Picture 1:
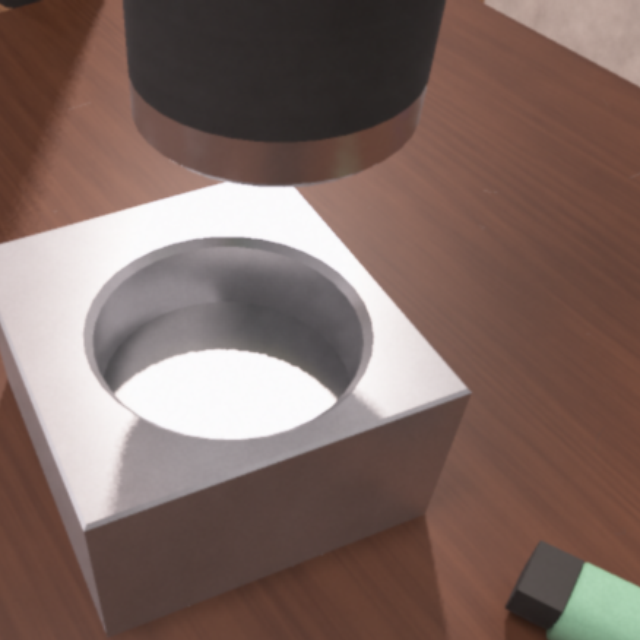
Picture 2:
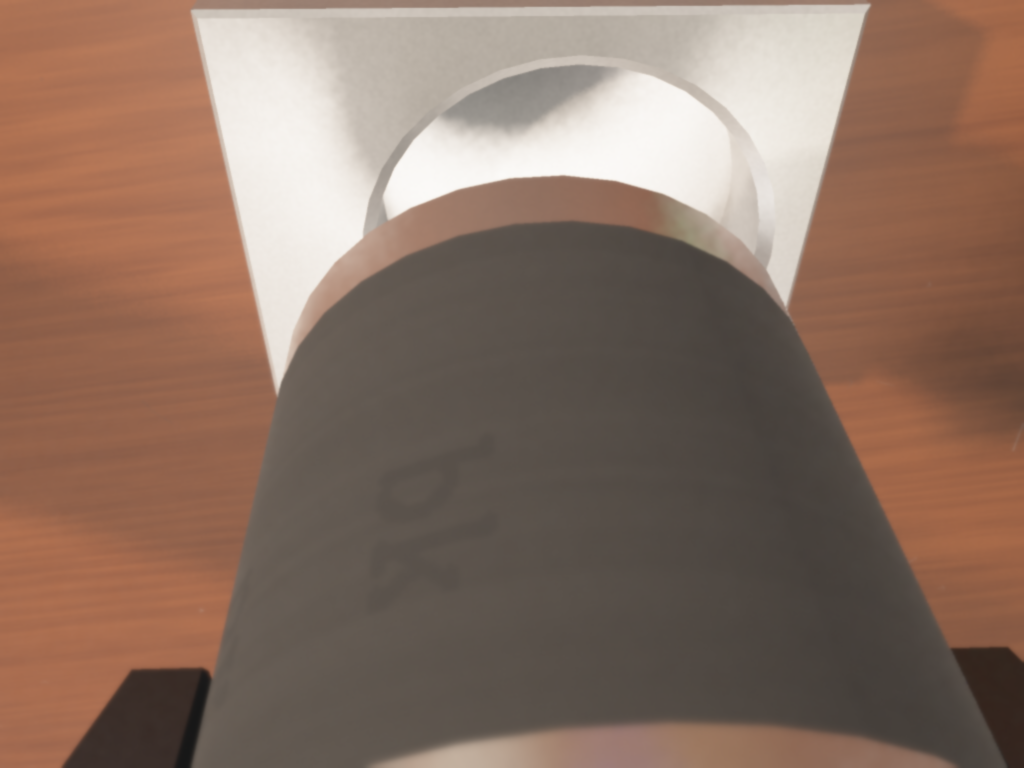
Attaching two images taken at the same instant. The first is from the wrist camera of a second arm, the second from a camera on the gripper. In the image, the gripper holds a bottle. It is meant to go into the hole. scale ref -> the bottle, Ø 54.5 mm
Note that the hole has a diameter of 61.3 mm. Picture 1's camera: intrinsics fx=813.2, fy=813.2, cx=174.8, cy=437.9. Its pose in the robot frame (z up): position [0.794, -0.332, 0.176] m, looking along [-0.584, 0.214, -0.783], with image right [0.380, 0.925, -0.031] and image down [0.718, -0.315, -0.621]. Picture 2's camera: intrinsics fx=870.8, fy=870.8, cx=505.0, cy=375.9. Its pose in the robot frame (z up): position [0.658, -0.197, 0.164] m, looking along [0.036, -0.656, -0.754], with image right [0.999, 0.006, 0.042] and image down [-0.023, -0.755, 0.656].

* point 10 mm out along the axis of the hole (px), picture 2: (575, 296)
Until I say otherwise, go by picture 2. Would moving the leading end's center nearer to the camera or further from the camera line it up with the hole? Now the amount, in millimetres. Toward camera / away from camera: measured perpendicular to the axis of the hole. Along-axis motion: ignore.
14 mm further
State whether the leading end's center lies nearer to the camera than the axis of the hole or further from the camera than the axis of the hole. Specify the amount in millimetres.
14 mm nearer
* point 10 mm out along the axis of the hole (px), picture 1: (228, 292)
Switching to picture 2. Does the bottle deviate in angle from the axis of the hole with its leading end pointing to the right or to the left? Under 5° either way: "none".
none
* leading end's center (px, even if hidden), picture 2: (538, 388)
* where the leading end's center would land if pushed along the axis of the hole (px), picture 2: (517, 189)
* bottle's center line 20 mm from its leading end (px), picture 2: (554, 531)
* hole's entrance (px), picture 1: (227, 326)
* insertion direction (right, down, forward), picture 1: [0.03, 0.62, 0.78]
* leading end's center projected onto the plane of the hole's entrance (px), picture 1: (261, 288)
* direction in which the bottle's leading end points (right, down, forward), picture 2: [-0.04, -0.66, 0.75]
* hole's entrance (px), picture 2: (568, 259)
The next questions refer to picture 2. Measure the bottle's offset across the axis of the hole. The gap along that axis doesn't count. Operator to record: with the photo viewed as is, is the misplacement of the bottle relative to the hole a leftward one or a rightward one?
Leftward
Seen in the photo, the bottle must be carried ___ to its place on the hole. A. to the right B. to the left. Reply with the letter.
A
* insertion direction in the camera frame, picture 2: [-0.04, -0.66, 0.75]
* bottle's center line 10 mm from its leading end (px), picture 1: (276, 58)
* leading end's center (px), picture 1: (273, 110)
